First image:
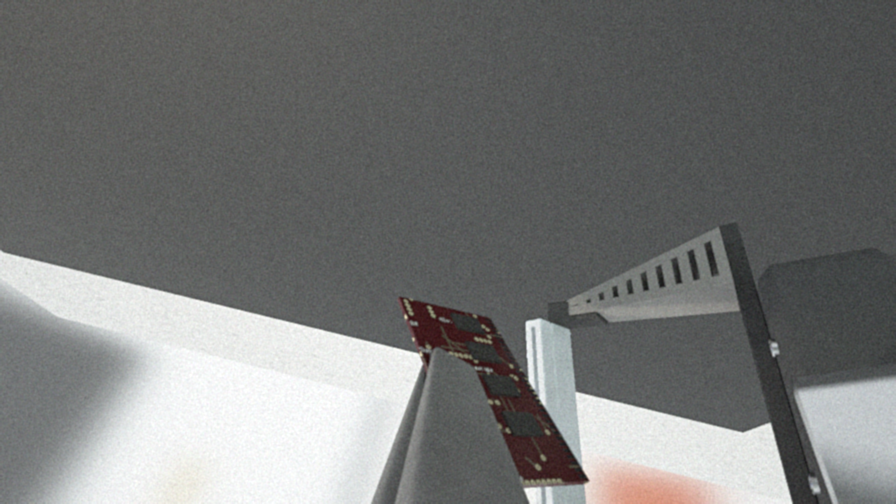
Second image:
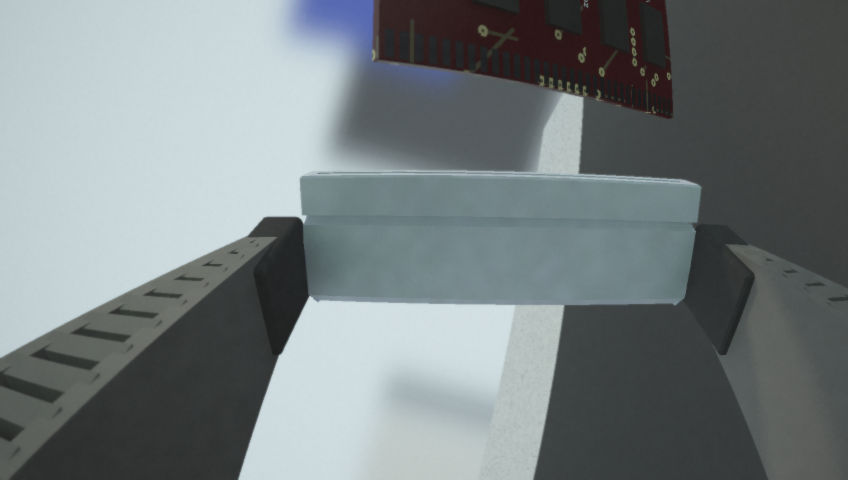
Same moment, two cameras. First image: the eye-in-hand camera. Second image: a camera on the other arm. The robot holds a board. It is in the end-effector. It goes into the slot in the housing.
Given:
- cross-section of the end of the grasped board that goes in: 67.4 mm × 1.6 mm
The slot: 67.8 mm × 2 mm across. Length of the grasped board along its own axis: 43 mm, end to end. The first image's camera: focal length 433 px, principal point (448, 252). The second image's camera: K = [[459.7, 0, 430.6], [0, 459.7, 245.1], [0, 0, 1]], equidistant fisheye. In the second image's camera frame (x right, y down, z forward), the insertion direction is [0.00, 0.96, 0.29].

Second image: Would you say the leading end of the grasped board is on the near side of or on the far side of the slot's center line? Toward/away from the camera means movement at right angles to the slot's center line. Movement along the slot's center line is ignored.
Near side
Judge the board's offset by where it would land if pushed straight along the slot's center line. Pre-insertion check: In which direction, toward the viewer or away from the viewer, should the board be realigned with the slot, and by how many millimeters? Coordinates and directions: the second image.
Away from the viewer, 5.1 mm
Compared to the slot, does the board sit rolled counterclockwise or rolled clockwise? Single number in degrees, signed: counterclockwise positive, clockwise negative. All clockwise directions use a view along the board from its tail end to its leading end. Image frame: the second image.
35
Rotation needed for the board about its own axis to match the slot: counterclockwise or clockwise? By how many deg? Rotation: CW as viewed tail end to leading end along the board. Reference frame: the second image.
Clockwise, 35°
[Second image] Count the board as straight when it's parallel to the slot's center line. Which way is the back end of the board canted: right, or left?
It's canted left.
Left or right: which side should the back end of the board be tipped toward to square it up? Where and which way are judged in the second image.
Right
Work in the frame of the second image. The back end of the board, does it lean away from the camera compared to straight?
Yes
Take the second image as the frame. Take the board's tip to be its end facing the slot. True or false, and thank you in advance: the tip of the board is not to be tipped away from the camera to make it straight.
False
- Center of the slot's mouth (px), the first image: (538, 417)
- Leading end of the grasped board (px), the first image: (530, 386)
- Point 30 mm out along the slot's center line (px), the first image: (485, 412)
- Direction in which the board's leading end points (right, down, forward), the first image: [0.79, 0.26, 0.56]
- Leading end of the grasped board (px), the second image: (570, 93)
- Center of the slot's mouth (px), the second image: (508, 173)
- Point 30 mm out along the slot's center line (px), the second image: (510, 3)
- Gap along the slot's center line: 14.2 mm
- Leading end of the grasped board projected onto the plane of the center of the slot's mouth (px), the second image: (566, 181)
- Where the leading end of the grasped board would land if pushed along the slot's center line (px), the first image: (553, 391)
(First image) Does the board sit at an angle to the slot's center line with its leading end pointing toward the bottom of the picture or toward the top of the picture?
Up
